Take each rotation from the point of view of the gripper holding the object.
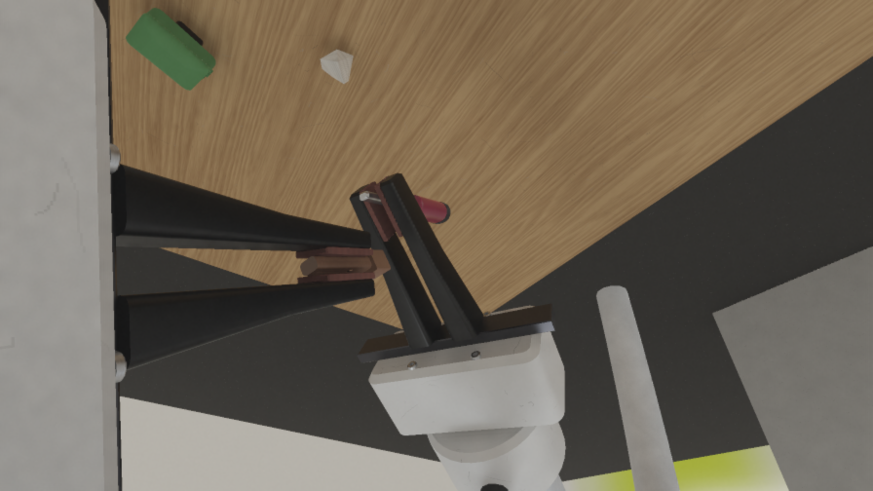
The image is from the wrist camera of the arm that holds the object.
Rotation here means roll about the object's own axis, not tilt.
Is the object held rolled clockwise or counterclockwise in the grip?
counterclockwise
